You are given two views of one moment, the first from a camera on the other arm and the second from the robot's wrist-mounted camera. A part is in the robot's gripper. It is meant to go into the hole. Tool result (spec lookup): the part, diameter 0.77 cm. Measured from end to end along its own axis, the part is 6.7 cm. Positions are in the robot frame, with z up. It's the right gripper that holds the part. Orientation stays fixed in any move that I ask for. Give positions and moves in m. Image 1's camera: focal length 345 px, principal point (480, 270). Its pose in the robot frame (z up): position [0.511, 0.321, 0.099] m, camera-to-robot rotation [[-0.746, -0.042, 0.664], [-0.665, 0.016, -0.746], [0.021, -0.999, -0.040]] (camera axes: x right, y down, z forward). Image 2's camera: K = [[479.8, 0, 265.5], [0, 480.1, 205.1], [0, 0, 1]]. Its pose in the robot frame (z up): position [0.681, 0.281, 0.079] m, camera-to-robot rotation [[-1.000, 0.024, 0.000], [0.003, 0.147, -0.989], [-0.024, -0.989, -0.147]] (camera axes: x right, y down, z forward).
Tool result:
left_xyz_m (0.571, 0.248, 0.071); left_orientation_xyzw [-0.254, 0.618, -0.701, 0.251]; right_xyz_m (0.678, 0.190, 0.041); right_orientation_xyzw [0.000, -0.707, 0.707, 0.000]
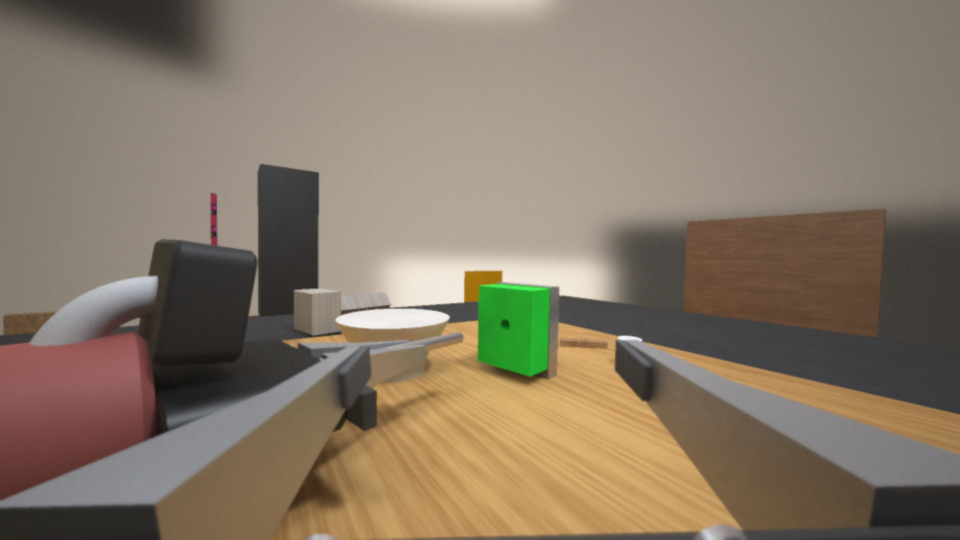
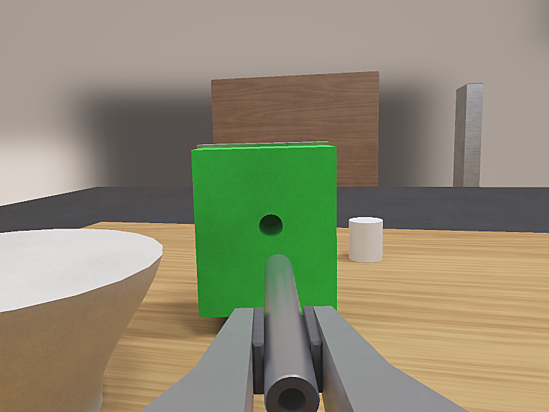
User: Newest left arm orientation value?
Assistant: [-0.254, 0.618, -0.701, 0.251]
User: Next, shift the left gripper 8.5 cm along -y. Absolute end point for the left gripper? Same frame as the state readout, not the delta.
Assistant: (0.571, 0.163, 0.071)
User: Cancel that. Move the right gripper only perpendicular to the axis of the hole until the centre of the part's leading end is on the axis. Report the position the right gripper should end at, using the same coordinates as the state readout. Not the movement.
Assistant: (0.679, 0.190, 0.042)
